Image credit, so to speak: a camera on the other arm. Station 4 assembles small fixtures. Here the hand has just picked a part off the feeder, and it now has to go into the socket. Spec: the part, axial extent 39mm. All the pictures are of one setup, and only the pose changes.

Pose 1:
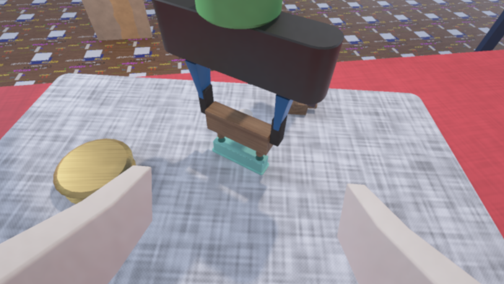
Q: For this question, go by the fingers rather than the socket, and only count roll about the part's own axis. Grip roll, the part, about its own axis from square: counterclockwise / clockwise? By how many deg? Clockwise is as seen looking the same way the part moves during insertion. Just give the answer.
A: 0 degrees
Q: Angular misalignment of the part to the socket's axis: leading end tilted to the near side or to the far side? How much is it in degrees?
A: 0 degrees
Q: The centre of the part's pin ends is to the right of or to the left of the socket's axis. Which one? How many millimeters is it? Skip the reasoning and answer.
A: 0.0 mm
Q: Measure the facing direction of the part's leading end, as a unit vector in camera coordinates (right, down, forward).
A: [-0.03, 0.68, 0.74]

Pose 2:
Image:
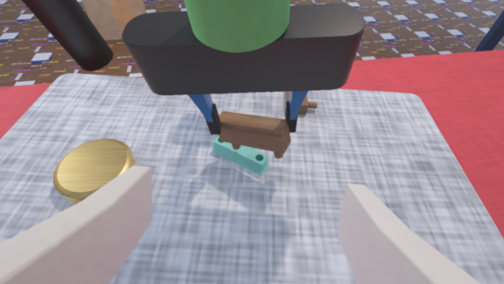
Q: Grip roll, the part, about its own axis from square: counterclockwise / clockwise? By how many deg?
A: Clockwise, 25 degrees
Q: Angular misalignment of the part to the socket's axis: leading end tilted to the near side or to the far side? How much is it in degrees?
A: Near side, 9 degrees
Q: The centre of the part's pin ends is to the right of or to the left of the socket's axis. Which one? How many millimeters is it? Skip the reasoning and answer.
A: Right, 17.7 mm
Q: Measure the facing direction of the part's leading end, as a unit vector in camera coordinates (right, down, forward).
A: [0.19, 0.77, 0.61]

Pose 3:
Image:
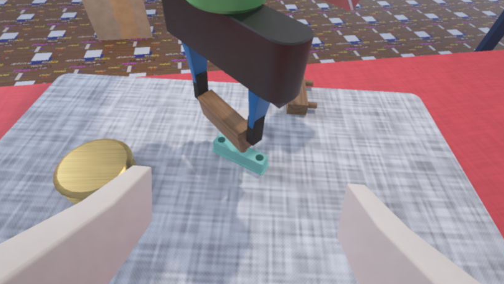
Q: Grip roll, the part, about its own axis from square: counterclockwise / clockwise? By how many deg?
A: Clockwise, 5 degrees
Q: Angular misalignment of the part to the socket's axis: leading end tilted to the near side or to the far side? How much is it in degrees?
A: Far side, 2 degrees
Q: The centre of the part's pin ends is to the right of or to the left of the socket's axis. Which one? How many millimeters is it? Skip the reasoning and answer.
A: Left, 10.7 mm
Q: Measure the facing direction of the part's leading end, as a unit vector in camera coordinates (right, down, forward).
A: [0.09, 0.64, 0.76]

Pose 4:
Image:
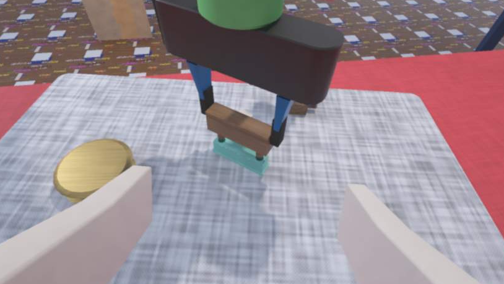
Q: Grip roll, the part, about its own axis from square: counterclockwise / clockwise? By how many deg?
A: 0 degrees
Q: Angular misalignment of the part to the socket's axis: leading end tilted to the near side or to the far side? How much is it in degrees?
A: 0 degrees
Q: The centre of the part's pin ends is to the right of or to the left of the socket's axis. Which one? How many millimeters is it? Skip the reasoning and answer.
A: 0.0 mm
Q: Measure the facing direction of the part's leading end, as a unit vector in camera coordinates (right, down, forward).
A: [-0.04, 0.68, 0.73]

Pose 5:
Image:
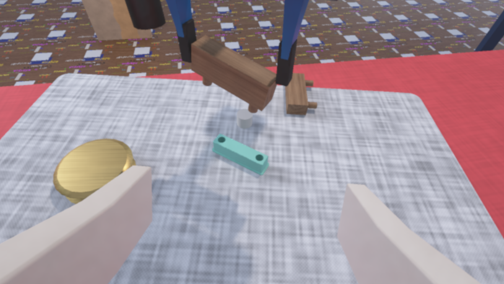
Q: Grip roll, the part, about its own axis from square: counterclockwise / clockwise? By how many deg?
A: Clockwise, 8 degrees
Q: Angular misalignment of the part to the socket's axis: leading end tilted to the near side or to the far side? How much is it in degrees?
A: Far side, 6 degrees
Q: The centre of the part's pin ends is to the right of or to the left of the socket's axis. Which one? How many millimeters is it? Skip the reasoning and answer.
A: Left, 9.1 mm
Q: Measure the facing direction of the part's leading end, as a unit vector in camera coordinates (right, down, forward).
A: [-0.19, 0.60, 0.78]

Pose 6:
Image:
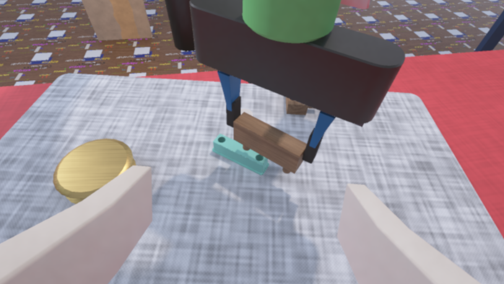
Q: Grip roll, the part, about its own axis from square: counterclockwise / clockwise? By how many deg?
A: Clockwise, 4 degrees
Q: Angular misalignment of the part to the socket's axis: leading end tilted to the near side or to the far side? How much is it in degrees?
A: 0 degrees
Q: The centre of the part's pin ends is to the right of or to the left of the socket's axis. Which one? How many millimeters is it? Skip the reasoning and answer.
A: Right, 27.6 mm
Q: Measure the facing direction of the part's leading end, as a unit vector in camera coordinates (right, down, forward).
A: [-0.06, 0.68, 0.73]

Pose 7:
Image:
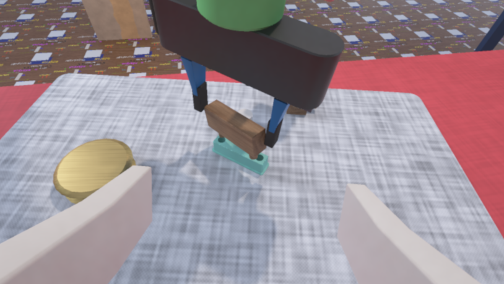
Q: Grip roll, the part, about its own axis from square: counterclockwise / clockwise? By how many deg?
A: Clockwise, 15 degrees
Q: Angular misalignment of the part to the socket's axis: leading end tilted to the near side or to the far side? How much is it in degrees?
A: Near side, 4 degrees
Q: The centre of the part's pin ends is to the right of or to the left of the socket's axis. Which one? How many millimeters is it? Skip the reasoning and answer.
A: Left, 2.8 mm
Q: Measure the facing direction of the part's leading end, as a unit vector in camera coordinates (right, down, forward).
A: [0.07, 0.73, 0.68]
